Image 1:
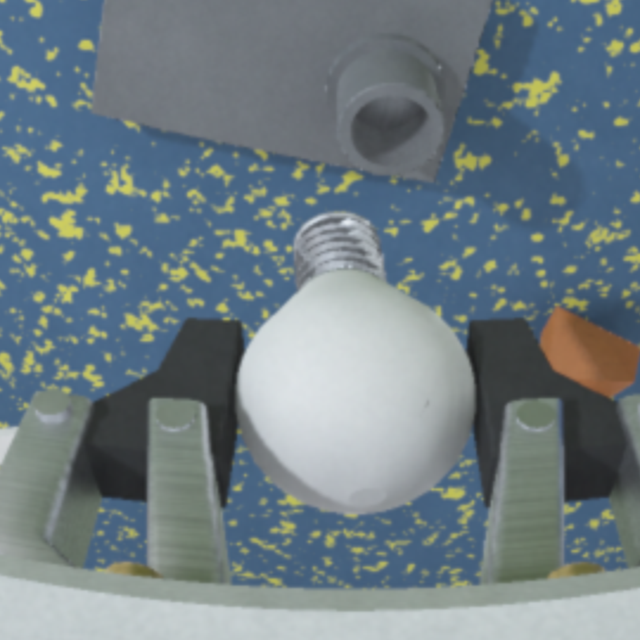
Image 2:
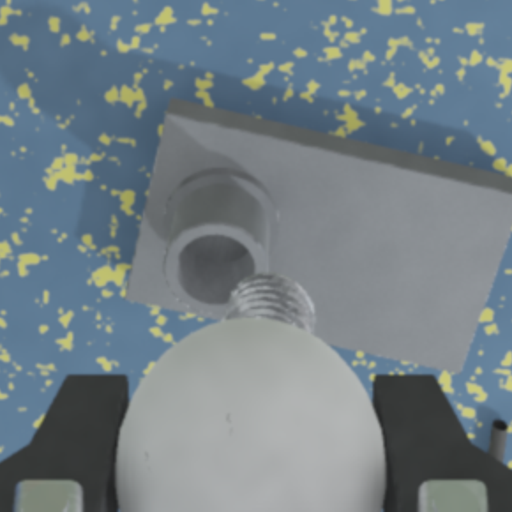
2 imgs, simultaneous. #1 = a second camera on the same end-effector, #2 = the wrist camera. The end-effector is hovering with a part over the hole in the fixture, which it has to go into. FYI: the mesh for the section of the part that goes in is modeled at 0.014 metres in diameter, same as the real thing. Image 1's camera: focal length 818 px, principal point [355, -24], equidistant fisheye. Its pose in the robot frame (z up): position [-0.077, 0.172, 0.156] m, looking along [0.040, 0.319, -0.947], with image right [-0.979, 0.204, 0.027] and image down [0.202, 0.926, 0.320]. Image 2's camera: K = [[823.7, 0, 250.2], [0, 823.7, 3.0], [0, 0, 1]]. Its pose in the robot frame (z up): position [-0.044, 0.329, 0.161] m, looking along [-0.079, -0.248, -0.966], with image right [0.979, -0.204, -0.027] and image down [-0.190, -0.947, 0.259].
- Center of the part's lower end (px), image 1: [336, 241]
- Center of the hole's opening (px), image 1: [391, 131]
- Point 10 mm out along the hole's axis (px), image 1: [395, 160]
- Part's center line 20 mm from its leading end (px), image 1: [347, 332]
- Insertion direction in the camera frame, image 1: [-0.03, -0.32, 0.95]
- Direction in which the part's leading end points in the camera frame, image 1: [-0.10, -0.39, 0.91]
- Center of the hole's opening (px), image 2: [215, 270]
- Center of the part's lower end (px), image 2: [270, 311]
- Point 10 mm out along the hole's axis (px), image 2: [211, 303]
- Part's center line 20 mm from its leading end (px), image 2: [259, 393]
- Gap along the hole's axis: 22.6 mm
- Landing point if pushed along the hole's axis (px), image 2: [271, 234]
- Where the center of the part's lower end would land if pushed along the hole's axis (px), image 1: [335, 168]
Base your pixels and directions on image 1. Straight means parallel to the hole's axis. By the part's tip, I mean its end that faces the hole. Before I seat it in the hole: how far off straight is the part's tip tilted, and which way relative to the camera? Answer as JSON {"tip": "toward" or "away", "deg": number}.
{"tip": "toward", "deg": 5}
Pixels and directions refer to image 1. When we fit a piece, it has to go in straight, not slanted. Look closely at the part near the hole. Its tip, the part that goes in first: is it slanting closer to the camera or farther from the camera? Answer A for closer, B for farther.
A
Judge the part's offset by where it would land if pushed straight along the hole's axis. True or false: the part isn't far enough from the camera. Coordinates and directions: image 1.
False
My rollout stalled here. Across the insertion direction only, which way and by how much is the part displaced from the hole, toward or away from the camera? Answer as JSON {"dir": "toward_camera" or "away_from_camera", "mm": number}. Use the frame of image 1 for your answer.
{"dir": "away_from_camera", "mm": 6.9}
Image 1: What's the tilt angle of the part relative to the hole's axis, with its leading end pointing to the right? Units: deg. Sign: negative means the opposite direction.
-4
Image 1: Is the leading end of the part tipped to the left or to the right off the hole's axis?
Left
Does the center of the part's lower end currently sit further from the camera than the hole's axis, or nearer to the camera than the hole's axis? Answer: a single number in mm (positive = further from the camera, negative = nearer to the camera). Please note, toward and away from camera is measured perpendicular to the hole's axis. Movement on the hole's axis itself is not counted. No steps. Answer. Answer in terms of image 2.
-8.2
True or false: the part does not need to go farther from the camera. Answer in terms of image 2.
False
